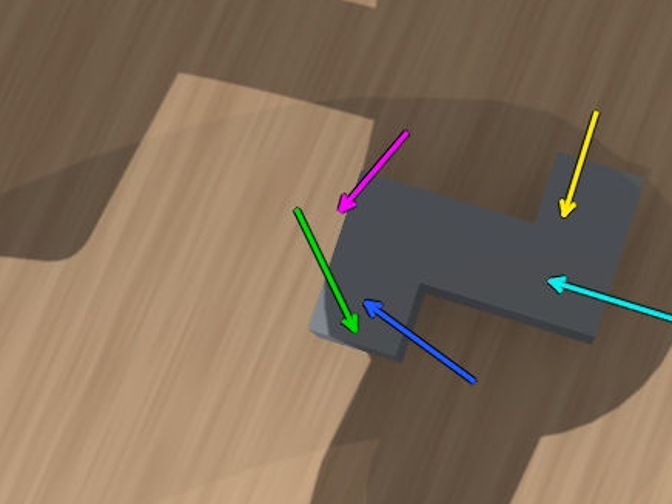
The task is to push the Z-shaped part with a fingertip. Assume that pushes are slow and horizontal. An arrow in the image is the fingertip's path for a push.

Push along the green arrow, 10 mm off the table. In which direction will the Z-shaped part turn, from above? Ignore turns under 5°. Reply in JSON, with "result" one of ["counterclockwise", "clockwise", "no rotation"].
{"result": "counterclockwise"}
